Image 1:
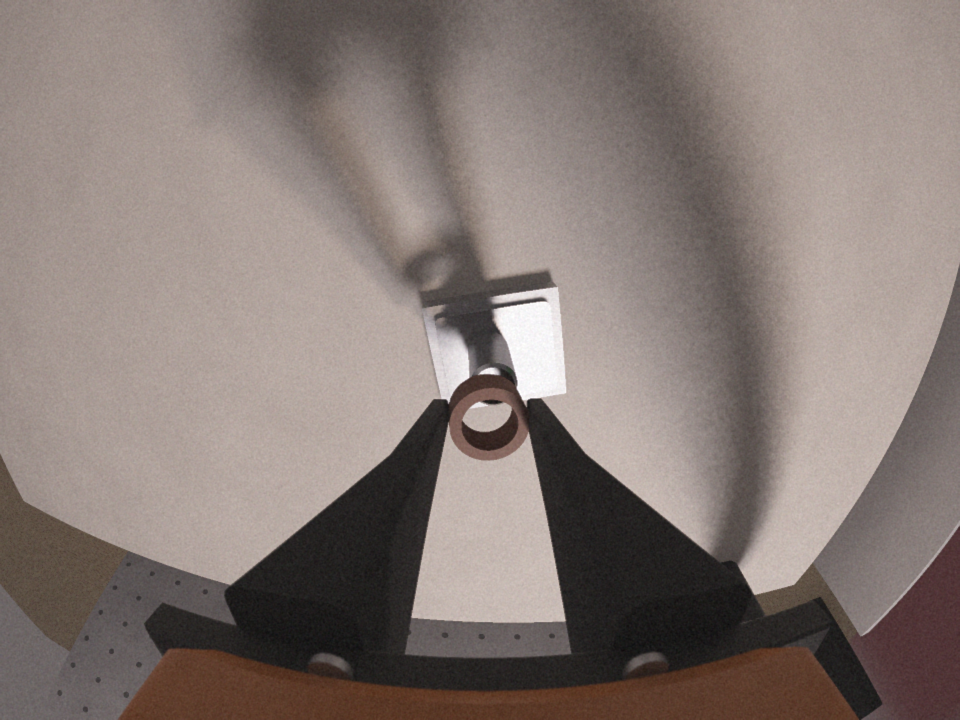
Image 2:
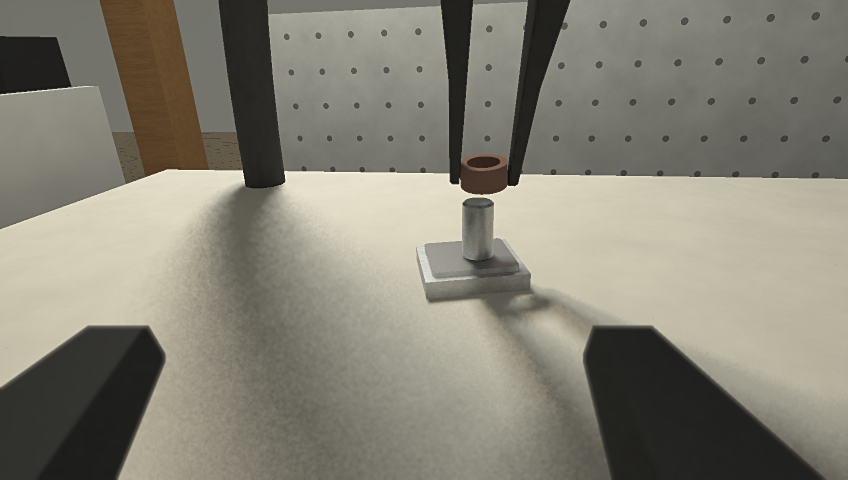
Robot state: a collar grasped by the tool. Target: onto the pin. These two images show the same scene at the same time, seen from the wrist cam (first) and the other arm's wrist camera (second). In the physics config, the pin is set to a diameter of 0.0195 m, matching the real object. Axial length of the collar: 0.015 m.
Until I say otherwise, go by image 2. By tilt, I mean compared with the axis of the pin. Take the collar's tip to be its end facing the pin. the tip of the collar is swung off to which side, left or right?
right
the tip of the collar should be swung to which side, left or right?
left
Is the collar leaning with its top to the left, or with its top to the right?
Top to the left
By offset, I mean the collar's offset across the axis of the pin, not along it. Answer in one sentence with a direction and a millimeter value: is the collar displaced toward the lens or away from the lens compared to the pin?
It is displaced 5 mm away from the lens.
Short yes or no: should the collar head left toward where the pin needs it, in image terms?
Yes
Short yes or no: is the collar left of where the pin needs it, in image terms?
No
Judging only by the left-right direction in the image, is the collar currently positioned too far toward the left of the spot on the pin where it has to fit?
No
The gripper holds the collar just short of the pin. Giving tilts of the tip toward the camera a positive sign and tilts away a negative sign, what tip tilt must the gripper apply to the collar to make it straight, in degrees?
+7°
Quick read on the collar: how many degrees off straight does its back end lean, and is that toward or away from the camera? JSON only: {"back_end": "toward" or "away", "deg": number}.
{"back_end": "toward", "deg": 7}
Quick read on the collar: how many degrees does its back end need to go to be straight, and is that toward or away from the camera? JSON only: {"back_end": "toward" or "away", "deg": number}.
{"back_end": "away", "deg": 7}
